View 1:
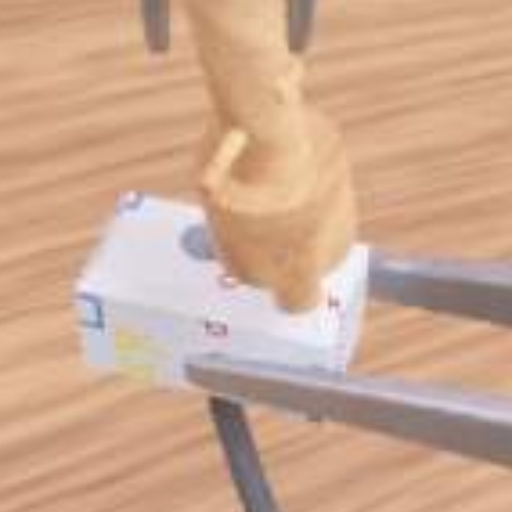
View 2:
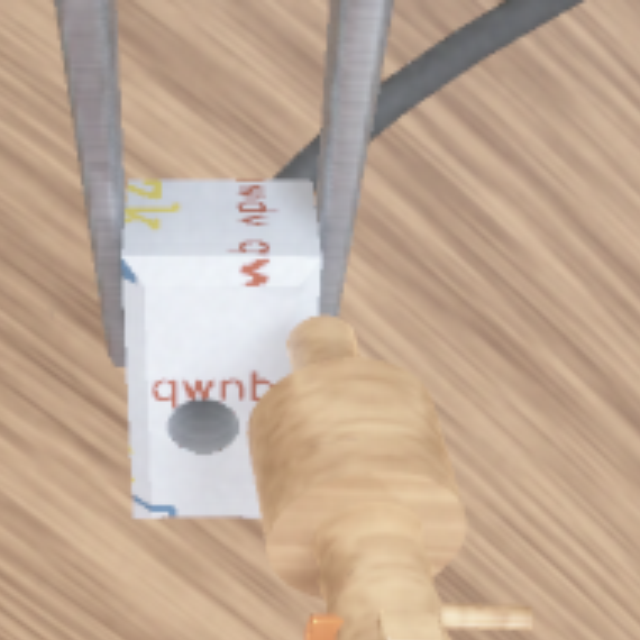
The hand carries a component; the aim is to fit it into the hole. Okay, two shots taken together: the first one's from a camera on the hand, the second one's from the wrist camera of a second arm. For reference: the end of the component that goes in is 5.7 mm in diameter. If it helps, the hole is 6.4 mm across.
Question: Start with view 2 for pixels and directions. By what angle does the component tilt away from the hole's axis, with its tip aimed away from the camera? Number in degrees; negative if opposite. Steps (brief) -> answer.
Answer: If it were straight, the component would be seen about 35° from end-on
It's seen about 43° from end-on
Its tail end leans 43 - 35 = 8° further from the camera, so its tip points nearer to the camera
Answer: -8

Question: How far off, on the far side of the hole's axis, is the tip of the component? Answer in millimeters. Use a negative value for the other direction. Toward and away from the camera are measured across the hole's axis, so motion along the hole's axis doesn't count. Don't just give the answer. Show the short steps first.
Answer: View 2: tip at (320, 339), hole at (203, 427)
View 1: tip at (298, 296), hole at (208, 241)
Let g be the gap along the axis, d the offset away from view 2's camera, and s the offset to the right in view 2
s ≈ 10.4 mm
In view 2 it looks -7.5 mm out along the axis: 0.61 g + 0.79 d - 0.05 s = -7.5
In view 1 it looks 9.4 mm across the axis (right is positive): -0.96 d - 0.28 s = 9.4
Solving: g = 5.2 mm, d = -12.8 mm
Answer: -12.8

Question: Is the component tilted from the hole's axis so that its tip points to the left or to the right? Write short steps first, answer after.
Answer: Tip at (320, 339)
30 mm back along its center line: (386, 621)
If it were straight, that would be at (344, 587)
The difference has a component of 43.2 px to the right
At about 14.43 px/mm, that's 43.2 / 14.43 = 3.0 mm
Its tail end leans asin(3.0 / 30) = 6° that way, so its tip points to the left
Answer: left

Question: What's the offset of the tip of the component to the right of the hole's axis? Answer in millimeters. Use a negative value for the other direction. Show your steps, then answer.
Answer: Tip at (320, 339), hole at (203, 427)
Gap along the axis ≈ 5.1 mm
Pushed straight in, it lands at (316, 306)
Its miss has a component of 119.1 px to the right
Scale that way ≈ 11.44 px/mm
Offset = 119.1 / 11.44 = 10.4 mm
Answer: +10.4

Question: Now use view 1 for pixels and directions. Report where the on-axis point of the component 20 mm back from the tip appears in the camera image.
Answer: (271, 172)

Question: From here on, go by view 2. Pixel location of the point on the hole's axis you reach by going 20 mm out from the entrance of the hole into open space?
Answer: (203, 575)

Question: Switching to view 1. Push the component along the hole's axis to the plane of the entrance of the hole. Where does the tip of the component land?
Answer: (296, 326)

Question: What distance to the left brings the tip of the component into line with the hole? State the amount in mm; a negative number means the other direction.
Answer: +9.9

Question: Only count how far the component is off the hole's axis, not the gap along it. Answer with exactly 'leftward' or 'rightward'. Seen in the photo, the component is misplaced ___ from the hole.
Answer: rightward
